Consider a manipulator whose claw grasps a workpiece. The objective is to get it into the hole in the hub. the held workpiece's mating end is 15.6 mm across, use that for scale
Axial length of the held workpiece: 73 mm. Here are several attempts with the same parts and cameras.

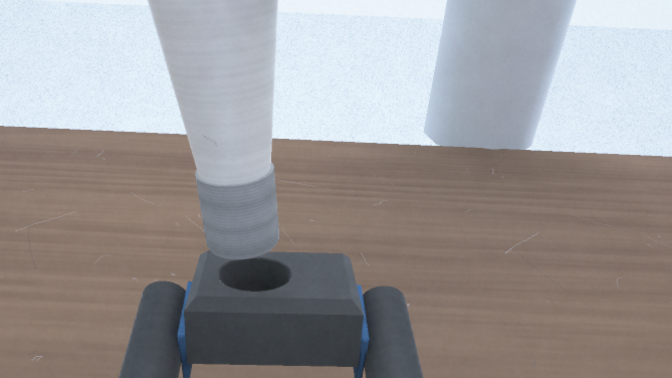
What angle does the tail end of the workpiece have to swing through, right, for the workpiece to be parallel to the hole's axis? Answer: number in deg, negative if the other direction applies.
6
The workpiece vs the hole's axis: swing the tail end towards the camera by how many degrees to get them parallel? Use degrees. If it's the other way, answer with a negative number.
-5
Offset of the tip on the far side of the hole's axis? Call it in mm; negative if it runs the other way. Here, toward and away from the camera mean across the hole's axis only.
-5.9
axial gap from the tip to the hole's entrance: 10.7 mm

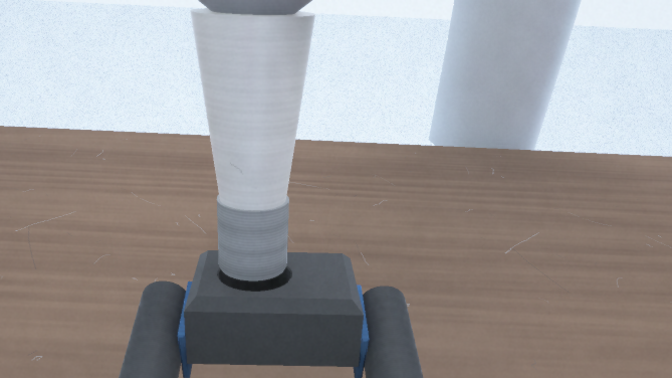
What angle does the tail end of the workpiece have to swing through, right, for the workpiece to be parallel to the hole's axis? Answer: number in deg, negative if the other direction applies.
0
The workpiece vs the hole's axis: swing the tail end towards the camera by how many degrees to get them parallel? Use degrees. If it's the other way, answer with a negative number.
0
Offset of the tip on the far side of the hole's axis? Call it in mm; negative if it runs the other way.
-0.2
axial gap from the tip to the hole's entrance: 2.0 mm

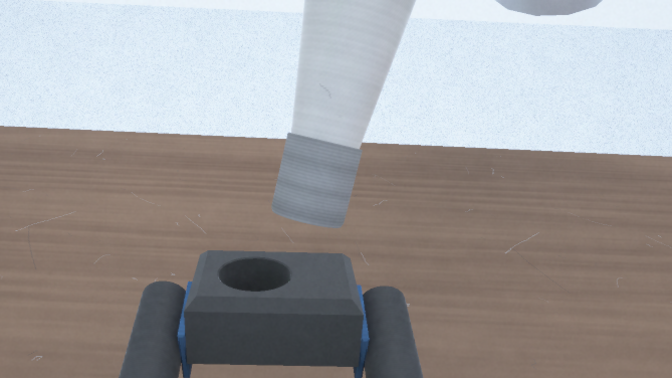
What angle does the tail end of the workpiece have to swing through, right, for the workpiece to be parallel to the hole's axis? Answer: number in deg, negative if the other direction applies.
-11
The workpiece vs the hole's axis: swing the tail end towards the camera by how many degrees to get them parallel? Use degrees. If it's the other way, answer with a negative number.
14
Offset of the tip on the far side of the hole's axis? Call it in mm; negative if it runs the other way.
-5.0
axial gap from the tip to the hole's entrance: 15.8 mm

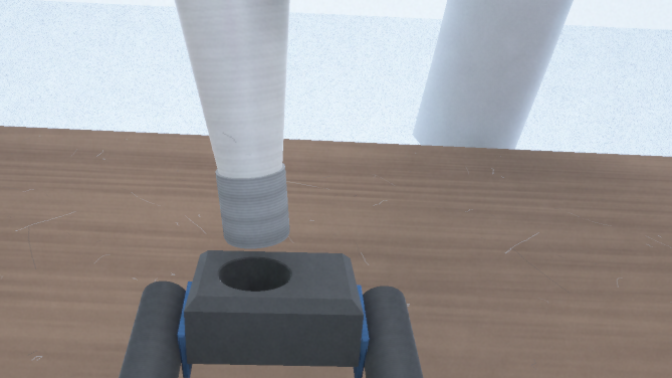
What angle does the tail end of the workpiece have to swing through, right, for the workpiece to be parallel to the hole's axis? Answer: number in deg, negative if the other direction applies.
6
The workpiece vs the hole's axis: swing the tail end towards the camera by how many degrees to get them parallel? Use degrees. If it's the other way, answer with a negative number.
2
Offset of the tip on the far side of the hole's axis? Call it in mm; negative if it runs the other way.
6.6
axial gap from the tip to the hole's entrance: 6.4 mm

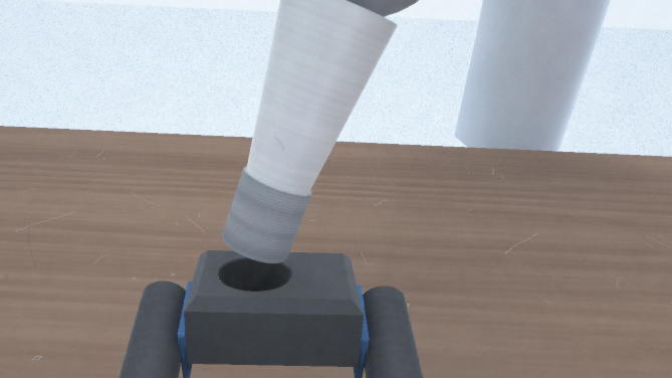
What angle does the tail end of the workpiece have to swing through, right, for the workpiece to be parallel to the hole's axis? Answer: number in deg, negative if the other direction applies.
-18
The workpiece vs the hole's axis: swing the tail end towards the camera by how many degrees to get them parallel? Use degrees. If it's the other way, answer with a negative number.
3
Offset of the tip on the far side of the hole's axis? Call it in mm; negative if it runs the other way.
0.0
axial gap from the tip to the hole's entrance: 6.5 mm
